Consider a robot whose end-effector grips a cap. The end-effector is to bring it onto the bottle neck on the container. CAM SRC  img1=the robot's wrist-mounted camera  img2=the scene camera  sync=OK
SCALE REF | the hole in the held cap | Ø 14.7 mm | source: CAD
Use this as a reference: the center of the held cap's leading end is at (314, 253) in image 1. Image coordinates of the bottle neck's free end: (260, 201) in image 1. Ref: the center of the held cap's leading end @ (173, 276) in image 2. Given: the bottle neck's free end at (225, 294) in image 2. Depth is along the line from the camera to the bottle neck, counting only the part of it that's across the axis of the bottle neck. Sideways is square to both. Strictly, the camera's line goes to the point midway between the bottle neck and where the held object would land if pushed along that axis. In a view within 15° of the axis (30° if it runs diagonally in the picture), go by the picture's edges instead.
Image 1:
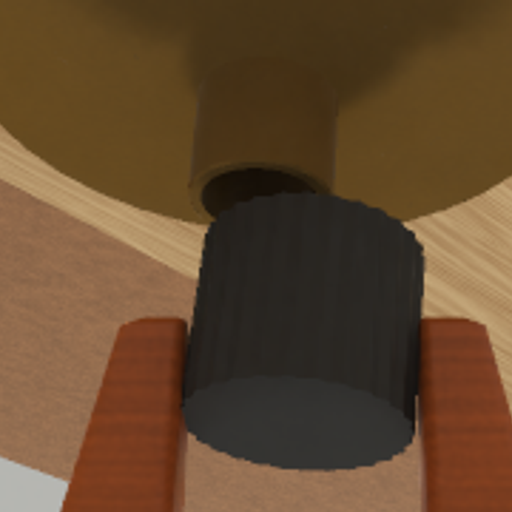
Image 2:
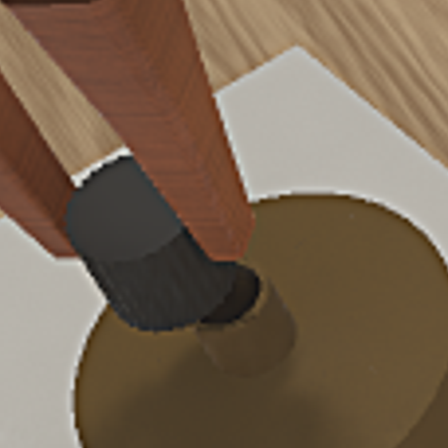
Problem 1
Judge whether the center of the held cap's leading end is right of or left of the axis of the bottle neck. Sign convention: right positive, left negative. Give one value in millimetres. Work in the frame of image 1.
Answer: 5.4

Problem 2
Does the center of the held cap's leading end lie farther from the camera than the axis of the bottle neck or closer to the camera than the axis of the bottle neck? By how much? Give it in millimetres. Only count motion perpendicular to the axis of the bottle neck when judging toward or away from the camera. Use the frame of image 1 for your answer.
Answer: 2.0 mm closer
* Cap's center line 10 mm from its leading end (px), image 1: (304, 349)
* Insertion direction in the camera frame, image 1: [0.04, -0.88, 0.47]
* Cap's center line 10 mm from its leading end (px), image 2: (149, 237)
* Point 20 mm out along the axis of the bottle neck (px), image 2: (174, 214)
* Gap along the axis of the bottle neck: 6.5 mm
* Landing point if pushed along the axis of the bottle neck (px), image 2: (189, 302)
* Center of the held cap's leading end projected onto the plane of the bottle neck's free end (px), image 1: (317, 194)

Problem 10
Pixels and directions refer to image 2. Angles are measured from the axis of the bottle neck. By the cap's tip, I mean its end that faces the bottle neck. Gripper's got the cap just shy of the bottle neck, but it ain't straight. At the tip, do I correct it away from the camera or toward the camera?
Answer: Toward

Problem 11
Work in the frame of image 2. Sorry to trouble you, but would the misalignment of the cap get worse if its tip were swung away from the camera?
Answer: Yes
